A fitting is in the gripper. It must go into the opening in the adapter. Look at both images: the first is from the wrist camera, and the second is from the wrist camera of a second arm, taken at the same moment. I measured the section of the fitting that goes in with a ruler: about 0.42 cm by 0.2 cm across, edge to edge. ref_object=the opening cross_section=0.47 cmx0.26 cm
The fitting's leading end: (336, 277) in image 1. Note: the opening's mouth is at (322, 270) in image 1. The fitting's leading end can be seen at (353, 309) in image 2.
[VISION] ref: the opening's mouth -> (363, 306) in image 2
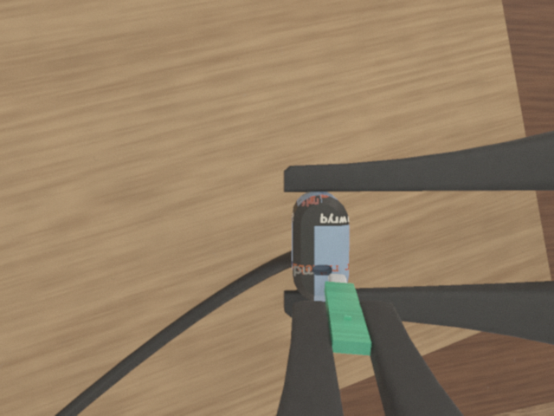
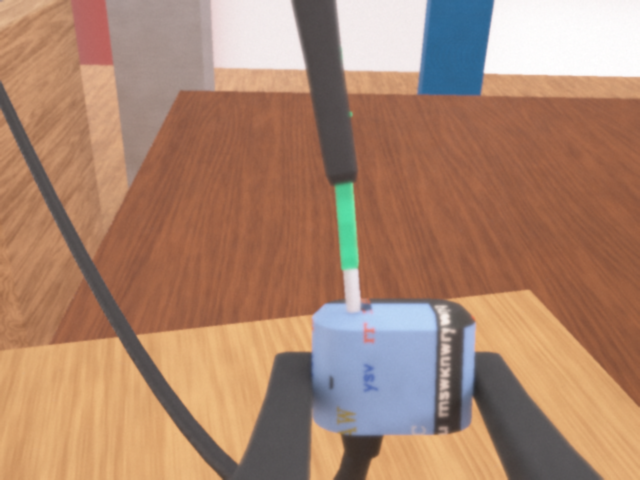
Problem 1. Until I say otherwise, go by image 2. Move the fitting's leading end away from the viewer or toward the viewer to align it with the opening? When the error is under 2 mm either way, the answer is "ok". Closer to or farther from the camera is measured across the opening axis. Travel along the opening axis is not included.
away
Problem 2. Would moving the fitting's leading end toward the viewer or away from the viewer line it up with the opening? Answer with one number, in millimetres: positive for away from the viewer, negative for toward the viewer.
3.5
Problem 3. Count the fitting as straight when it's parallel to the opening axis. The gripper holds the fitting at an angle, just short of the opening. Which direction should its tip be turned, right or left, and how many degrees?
Left, 4.8 degrees
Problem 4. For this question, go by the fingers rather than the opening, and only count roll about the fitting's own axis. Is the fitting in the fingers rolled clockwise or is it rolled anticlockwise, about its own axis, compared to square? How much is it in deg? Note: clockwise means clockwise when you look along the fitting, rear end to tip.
clockwise, 4.2°
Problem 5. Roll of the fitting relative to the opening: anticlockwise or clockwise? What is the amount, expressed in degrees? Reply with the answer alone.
clockwise, 4.2°
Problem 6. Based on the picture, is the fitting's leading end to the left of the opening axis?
yes
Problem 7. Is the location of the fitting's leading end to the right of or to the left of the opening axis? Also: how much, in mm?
left, 1.5 mm
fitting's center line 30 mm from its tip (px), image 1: (347, 327)
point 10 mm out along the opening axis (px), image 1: (325, 279)
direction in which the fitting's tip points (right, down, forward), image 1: [0.04, -0.18, 0.98]
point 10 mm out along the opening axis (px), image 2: (364, 244)
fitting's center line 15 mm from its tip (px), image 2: (346, 211)
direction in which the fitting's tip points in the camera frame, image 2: [0.08, 0.99, 0.14]
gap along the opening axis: 0.6 mm
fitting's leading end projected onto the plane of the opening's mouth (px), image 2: (353, 312)
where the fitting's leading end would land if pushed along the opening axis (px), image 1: (336, 277)
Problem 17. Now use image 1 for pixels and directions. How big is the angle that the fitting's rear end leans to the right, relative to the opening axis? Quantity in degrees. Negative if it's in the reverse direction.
-1.4
